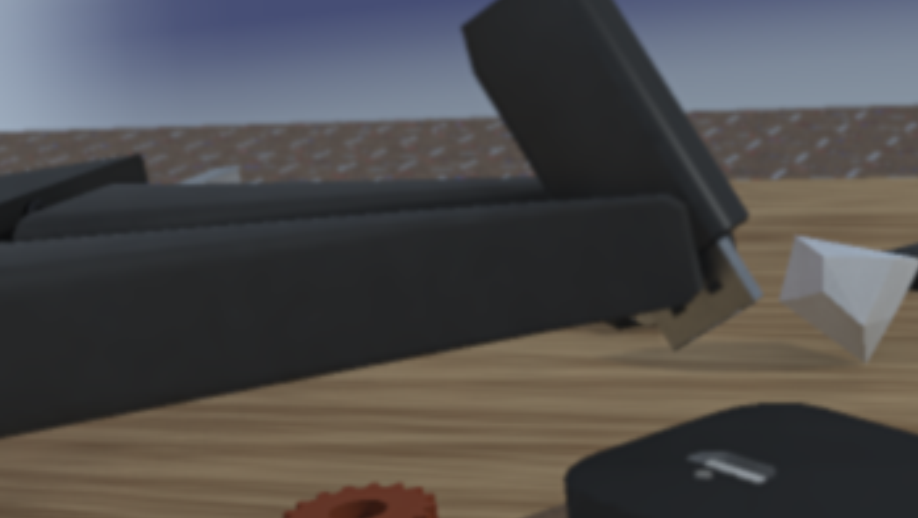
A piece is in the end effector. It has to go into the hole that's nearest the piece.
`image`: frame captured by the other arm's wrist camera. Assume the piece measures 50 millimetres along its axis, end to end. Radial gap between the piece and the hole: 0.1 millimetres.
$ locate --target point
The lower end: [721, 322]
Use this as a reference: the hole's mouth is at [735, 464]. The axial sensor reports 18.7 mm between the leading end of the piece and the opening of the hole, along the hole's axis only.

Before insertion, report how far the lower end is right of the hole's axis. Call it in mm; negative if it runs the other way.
0
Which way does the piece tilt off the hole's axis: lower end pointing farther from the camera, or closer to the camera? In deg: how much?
Closer, 13 deg
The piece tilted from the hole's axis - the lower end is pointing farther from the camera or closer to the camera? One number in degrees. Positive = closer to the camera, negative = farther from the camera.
13
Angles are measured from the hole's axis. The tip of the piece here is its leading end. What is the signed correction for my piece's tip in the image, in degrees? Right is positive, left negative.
-27°
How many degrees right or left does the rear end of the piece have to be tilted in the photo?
27° right.
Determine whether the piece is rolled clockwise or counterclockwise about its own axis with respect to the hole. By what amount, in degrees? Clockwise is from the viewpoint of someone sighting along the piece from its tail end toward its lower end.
Counterclockwise, 26 deg
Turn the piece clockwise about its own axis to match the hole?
Yes
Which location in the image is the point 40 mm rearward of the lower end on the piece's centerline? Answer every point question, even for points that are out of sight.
[554, 55]
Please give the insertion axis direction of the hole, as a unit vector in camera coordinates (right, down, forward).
[0.10, 0.99, 0.10]
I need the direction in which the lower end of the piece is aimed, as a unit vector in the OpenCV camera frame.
[0.53, 0.84, -0.12]
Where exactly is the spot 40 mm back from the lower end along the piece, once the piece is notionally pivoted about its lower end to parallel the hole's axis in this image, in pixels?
[691, 9]
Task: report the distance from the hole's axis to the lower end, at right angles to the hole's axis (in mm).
0 mm
